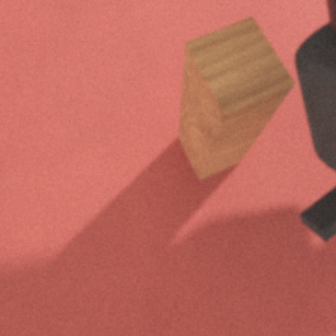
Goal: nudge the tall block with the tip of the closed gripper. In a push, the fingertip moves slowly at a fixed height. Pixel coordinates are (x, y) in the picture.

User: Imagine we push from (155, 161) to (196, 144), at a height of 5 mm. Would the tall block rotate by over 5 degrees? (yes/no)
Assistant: yes
